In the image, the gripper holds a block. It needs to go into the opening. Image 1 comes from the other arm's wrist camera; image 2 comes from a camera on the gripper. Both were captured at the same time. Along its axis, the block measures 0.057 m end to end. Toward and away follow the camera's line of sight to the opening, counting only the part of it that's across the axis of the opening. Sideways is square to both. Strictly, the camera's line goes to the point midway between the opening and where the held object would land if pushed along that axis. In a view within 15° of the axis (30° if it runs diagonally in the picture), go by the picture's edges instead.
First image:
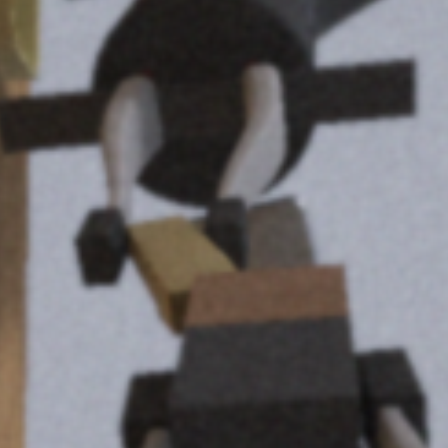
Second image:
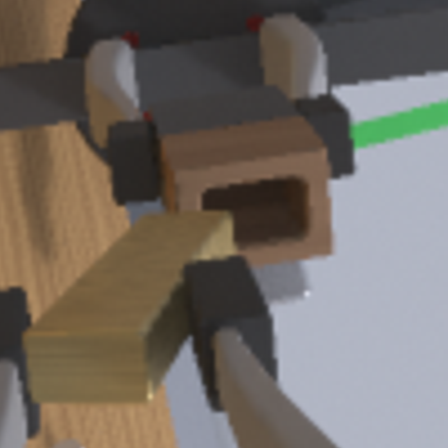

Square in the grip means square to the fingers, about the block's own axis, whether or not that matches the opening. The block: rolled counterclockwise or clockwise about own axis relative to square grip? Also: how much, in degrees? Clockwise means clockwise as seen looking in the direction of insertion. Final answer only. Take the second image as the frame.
clockwise, 2°
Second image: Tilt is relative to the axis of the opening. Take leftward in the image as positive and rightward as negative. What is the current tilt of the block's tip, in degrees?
-15°
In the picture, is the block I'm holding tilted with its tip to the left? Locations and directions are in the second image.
No
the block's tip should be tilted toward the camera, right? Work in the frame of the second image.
yes
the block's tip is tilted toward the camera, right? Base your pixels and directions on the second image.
no
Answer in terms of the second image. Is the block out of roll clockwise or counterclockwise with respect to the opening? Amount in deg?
0°
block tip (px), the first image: (209, 307)
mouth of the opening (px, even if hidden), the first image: (274, 317)
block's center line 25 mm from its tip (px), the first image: (182, 271)
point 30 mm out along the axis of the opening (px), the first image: (276, 242)
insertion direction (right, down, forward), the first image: [-0.06, 0.48, -0.88]
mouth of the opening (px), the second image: (254, 213)
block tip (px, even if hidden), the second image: (188, 237)
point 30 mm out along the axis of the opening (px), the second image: (296, 295)
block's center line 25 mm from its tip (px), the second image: (151, 284)
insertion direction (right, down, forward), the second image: [-0.03, -0.34, 0.94]
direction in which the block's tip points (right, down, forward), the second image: [0.31, -0.20, 0.93]
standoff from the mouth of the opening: 4 mm
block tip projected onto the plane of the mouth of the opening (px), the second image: (184, 228)
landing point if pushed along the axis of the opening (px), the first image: (207, 317)
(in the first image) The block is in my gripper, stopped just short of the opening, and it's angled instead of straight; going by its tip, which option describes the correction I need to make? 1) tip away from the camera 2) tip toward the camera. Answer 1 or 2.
1
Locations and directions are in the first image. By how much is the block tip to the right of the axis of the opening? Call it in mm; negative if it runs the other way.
-11
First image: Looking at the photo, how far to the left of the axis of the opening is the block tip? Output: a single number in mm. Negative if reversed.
11
